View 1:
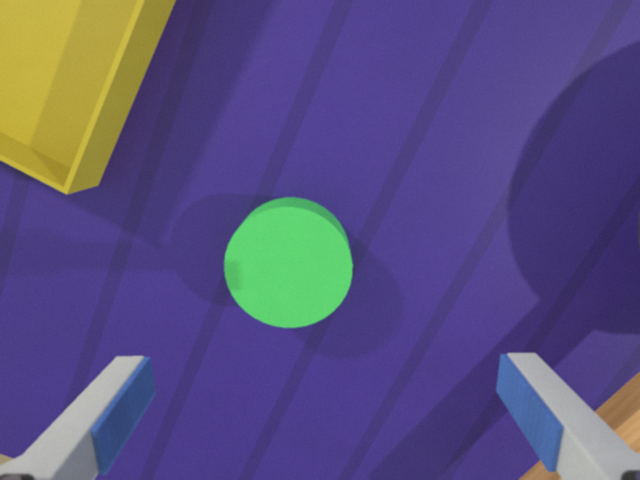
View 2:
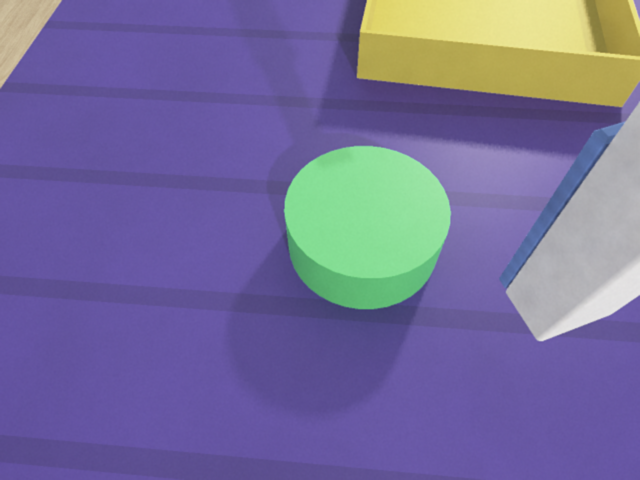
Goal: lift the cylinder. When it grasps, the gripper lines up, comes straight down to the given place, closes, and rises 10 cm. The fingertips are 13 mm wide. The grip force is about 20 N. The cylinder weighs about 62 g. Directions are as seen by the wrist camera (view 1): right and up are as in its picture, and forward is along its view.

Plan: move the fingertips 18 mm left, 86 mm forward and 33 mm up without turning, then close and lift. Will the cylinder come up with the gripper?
Yes
